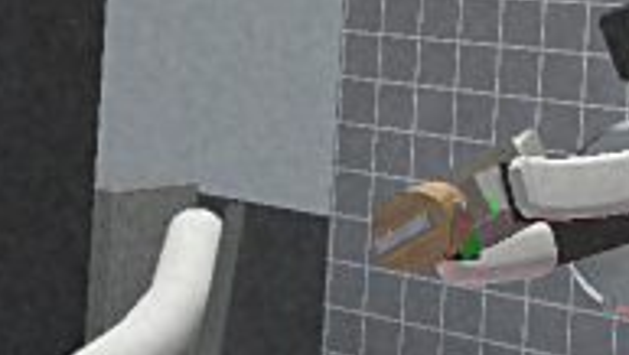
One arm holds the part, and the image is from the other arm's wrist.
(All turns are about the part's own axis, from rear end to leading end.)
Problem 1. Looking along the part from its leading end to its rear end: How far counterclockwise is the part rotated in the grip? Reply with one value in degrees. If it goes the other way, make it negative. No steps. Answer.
8
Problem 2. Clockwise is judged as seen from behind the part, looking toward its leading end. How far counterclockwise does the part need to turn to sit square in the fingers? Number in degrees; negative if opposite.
8
